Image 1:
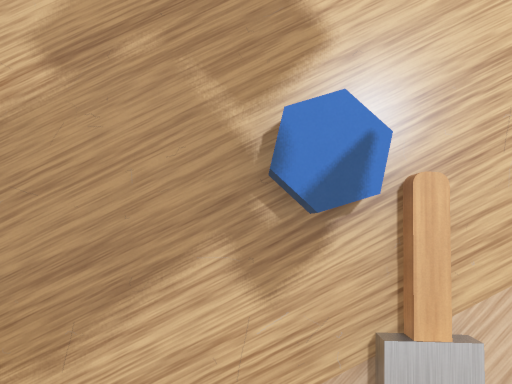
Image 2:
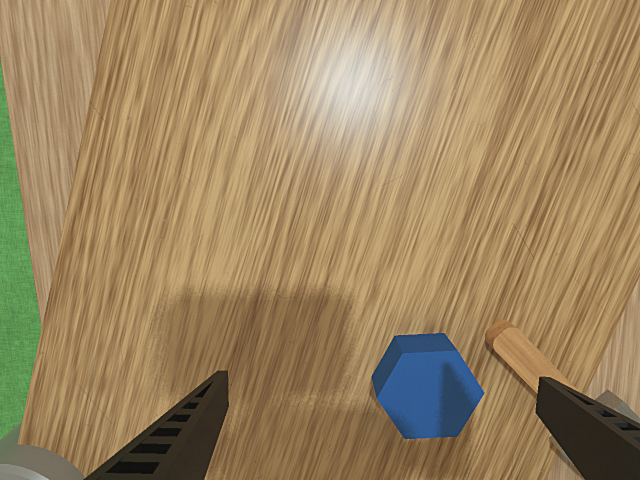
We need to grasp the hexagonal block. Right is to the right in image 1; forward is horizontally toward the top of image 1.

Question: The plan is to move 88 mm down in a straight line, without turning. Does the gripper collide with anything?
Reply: No
